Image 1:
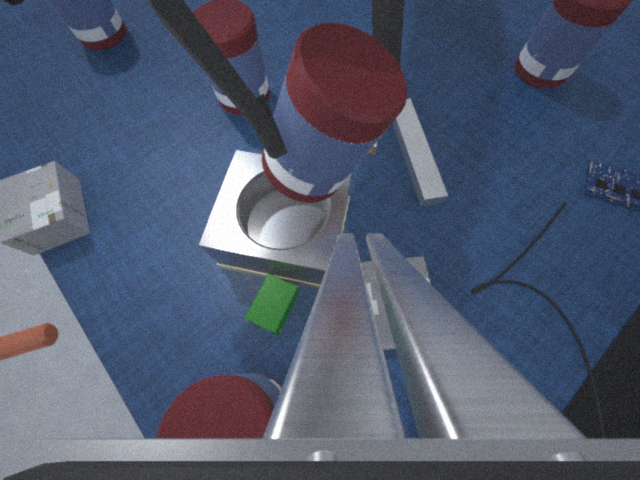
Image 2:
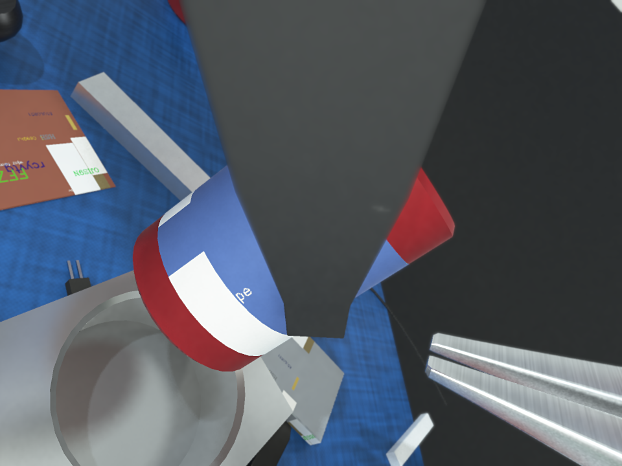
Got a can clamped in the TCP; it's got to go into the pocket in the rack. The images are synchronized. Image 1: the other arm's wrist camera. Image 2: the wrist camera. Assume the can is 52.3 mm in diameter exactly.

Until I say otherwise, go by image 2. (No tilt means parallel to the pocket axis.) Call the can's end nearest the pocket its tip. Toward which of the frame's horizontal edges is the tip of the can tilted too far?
Toward the bottom edge
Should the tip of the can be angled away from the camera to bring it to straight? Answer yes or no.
yes
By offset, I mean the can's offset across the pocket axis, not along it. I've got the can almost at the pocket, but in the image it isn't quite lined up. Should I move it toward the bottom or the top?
bottom
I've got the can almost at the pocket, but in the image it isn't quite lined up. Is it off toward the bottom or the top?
top
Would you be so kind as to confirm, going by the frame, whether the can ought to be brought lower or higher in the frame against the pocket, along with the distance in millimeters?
Lower, 18.3 mm
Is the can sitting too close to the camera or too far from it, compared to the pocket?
Too far
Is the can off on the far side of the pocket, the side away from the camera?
Yes
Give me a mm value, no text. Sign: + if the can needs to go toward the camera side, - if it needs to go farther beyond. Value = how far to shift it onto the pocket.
10.6
